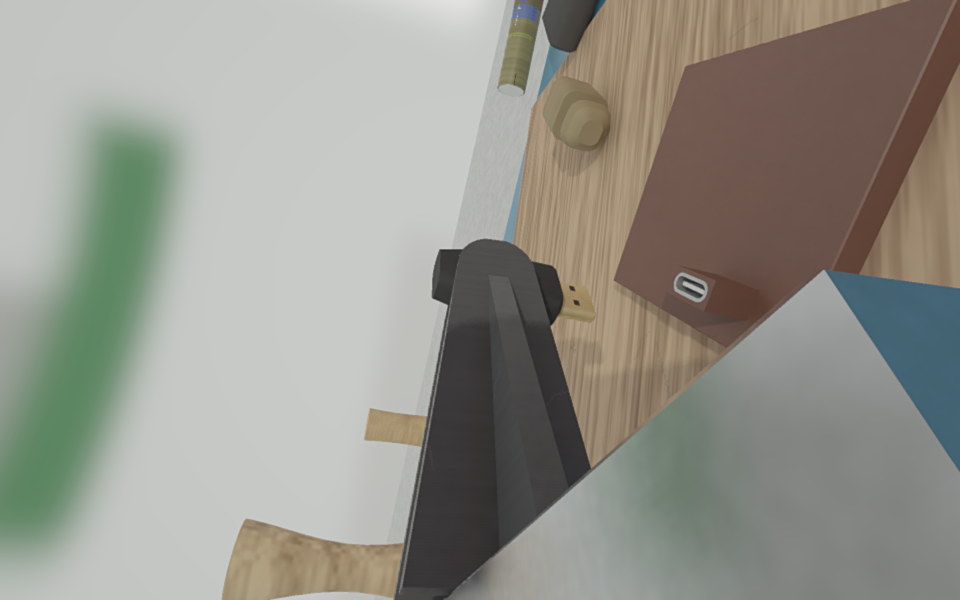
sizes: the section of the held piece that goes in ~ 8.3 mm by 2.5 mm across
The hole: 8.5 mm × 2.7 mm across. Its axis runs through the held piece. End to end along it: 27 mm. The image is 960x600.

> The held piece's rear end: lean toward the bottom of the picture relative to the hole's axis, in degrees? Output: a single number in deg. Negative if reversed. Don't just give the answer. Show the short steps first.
Tip at (588, 304)
20 mm back along its center line: (479, 282)
If it were straight, that would be at (479, 282)
The difference has a component of 0.0 px toward the top of the picture
At about 6.06 px/mm, that's 0.0 / 6.06 = 0.0 mm
Its rear end leans asin(0.0 / 20) = 0° that way
Final answer: 0

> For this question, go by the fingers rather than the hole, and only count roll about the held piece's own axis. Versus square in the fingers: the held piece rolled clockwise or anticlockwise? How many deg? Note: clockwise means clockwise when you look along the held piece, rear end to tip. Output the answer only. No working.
anticlockwise, 9°

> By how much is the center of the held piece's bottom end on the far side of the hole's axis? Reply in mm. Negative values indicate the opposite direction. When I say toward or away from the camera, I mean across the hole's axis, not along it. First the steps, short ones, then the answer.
Tip at (588, 304), hole at (690, 286)
Gap along the axis ≈ 20.7 mm
Pushed straight in, it lands at (690, 324)
Its miss has a component of 9.5 px nearer to the camera
Scale that way ≈ 3.63 px/mm
Offset = 9.5 / 3.63 = 2.6 mm
Final answer: -2.6

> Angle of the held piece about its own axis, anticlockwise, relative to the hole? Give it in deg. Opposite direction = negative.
-25
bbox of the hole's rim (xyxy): [676, 276, 704, 298]
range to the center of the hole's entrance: 9.6 cm
